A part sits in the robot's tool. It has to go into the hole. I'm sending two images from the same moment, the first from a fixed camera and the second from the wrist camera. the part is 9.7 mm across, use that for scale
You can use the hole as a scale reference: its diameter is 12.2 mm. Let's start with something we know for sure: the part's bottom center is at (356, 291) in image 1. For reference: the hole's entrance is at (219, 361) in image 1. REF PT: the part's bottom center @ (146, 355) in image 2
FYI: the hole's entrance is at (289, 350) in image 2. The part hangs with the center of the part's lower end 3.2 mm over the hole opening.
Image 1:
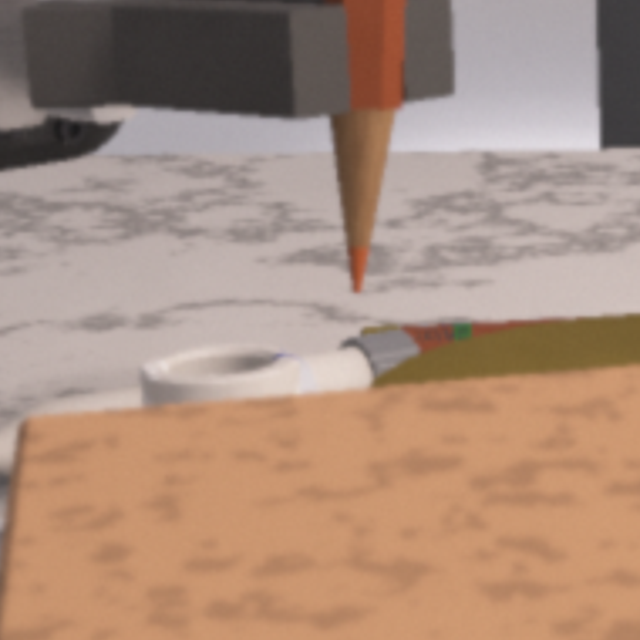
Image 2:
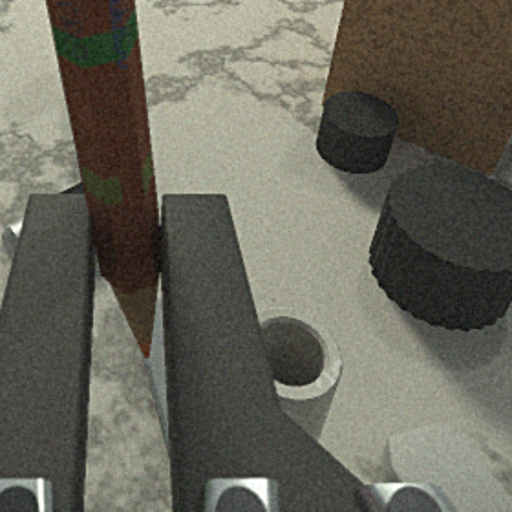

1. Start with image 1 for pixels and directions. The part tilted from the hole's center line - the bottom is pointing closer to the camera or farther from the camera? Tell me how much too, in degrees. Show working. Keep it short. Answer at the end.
If it were straight, the part would be seen about 78° from end-on
It's seen about 82° from end-on
Its rear end leans 82 - 78 = 4° farther from the camera, so its bottom points closer to the camera
=> Closer, 4 deg

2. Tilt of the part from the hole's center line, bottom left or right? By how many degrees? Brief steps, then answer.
Bottom at (356, 291)
30 mm back along its center line: (363, 51)
If it were straight, that would be at (343, 52)
The difference has a component of 20.6 px right
At about 8.24 px/mm, that's 20.6 / 8.24 = 2.5 mm
Its rear end leans asin(2.5 / 30) = 5° that way, so its bottom points left
=> Left, 5 deg

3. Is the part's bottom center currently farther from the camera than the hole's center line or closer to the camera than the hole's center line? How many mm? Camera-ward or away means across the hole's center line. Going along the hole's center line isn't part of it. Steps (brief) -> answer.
Image 1: bottom at (356, 291), hole at (219, 361)
Image 2: bottom at (146, 355), hole at (289, 350)
Let g be the gap along the axis, d the offset away from image 1's camera, and s the offset to the right in image 1
s ≈ 16.7 mm
In image 1 it looks 7.5 mm out along the axis: 0.97 g + 0.23 d - 0.01 s = 7.5
In image 2 it looks -8.7 mm out along the axis: 0.56 g - 0.79 d + 0.27 s = -8.7
Solving: g = 3.4 mm, d = 19.1 mm
=> Farther, 19.1 mm
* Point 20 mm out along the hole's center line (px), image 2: (308, 278)
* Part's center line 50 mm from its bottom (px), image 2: (110, 127)
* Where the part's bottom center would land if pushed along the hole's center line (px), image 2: (146, 366)
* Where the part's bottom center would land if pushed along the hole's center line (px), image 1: (358, 317)
